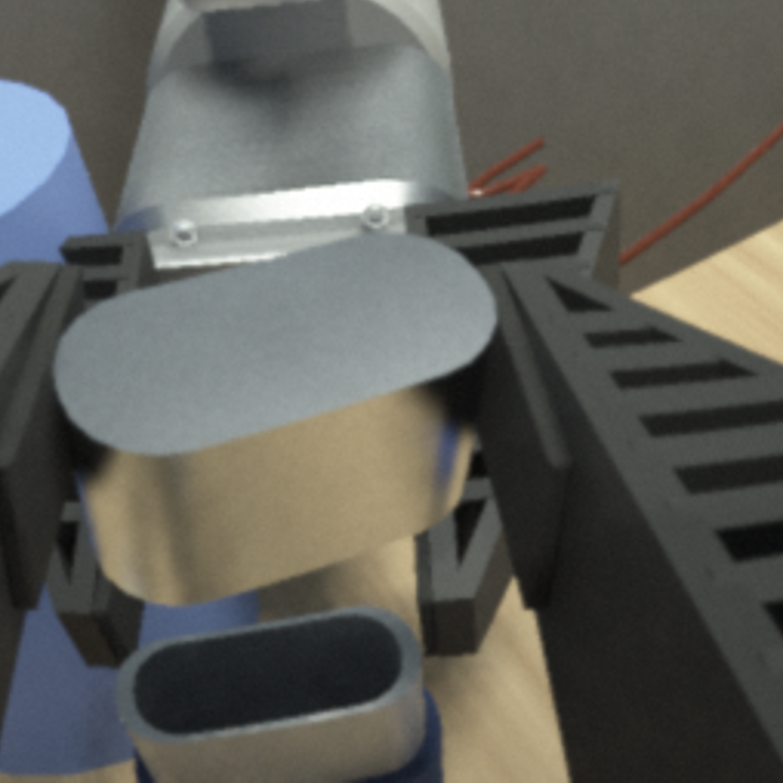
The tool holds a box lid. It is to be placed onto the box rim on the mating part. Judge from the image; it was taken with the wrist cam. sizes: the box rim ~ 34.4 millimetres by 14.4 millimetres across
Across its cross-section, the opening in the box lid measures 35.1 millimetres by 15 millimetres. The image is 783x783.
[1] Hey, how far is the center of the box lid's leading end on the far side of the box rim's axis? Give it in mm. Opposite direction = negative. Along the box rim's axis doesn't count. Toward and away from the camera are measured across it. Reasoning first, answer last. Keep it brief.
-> Leading end at (280, 498), box rim at (267, 674)
Gap along the axis ≈ 23.9 mm
Pushed straight on, it lands at (304, 616)
Its miss has a component of 49.9 px away from the camera
Scale that way ≈ 7.16 px/mm
Offset = 49.9 / 7.16 = 7.0 mm
So: +7.0
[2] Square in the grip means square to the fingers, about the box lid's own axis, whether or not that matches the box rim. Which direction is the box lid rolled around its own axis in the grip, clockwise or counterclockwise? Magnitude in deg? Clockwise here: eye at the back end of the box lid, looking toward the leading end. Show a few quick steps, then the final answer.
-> Across its leading end, its midline runs from (93, 549) to (452, 440)
Square in the fingers, that would run from (88, 492) to (472, 492)
So it's rolled about 21° counterclockwise
So: 21° counterclockwise
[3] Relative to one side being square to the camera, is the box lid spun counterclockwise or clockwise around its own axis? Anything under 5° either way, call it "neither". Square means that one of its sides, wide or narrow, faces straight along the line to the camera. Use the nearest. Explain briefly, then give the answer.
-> Across its leading end, its midline runs from (93, 549) to (452, 440)
Square to the camera, that would run from (88, 492) to (472, 492)
So it's rolled about 21° counterclockwise
So: Counterclockwise
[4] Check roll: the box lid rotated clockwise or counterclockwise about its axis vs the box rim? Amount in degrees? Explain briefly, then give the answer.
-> Across its leading end, its midline runs from (93, 549) to (452, 440)
Matched to the box rim, that would run from (87, 516) to (466, 470)
So it's rolled about 12° counterclockwise
So: 12° counterclockwise
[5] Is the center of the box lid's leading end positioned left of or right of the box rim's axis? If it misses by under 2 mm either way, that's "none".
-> Right
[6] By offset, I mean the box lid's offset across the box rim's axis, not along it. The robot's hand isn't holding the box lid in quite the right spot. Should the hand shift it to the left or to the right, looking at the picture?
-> It should shift it to the left.
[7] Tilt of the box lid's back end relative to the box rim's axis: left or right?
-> Right
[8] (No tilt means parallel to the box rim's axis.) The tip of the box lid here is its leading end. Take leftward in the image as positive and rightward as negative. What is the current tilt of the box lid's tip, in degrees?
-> 6°
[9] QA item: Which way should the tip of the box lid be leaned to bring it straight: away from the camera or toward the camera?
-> The tip should be leaned 4° toward the camera.
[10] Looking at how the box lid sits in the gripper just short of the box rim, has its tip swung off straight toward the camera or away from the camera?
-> Its tip has swung 4° away from the camera.
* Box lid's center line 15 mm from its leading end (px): (280, 407)
